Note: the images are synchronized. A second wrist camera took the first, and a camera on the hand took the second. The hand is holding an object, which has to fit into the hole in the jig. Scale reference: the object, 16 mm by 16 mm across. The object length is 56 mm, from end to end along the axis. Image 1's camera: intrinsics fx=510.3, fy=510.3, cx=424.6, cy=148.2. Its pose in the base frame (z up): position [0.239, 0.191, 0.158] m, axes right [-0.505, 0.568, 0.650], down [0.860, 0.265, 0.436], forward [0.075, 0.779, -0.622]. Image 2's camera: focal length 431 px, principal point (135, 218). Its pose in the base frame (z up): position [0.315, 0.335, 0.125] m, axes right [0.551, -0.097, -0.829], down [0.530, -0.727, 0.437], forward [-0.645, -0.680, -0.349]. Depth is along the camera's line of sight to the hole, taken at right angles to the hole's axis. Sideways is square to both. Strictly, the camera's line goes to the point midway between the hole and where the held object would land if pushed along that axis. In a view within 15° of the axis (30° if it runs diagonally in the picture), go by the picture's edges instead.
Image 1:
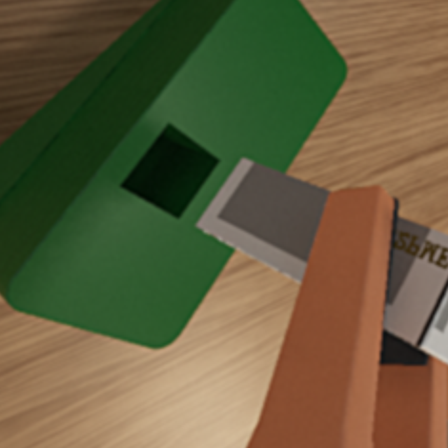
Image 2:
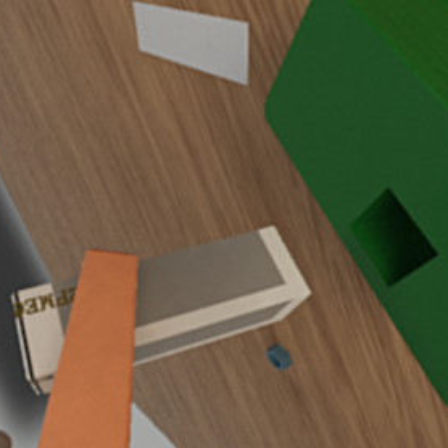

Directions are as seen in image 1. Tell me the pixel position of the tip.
(244, 207)
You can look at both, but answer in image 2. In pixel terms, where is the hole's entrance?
(388, 239)
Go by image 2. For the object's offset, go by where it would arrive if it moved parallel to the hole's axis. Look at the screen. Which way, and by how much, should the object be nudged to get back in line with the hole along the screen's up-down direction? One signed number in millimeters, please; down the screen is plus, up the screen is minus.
-0.9 mm
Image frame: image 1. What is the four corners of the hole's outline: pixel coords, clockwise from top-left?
(168, 122), (220, 160), (178, 219), (119, 186)
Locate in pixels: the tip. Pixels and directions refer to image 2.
(278, 273)
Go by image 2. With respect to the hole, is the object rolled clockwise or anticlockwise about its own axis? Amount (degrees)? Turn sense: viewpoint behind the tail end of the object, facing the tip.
0°
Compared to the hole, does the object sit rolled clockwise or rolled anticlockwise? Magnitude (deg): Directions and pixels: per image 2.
0°
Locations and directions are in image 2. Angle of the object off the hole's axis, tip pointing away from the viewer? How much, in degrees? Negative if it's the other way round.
0
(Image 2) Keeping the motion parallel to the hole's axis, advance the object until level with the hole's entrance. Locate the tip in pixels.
(388, 243)
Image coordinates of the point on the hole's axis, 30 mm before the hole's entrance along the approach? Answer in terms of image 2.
(278, 269)
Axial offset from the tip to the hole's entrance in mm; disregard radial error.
29.9 mm
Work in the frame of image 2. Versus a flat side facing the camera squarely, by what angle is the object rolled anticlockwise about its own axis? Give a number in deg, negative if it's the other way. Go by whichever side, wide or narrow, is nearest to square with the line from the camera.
17
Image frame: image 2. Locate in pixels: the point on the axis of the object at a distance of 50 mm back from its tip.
(56, 337)
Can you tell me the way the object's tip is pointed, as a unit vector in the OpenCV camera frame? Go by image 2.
[0.95, -0.22, 0.22]
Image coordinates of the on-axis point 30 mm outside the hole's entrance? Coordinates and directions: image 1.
(248, 206)
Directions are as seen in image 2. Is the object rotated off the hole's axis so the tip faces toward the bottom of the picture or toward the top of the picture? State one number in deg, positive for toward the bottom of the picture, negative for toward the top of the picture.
0
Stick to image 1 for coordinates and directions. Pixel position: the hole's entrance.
(174, 172)
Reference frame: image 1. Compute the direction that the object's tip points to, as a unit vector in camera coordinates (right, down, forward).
[-0.80, -0.22, 0.55]
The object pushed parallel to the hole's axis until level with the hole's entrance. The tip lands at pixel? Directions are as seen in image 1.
(170, 173)
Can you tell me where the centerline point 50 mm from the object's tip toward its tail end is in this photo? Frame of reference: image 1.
(434, 295)
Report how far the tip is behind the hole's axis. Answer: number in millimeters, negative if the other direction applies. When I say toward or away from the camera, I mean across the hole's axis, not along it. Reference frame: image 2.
0.4
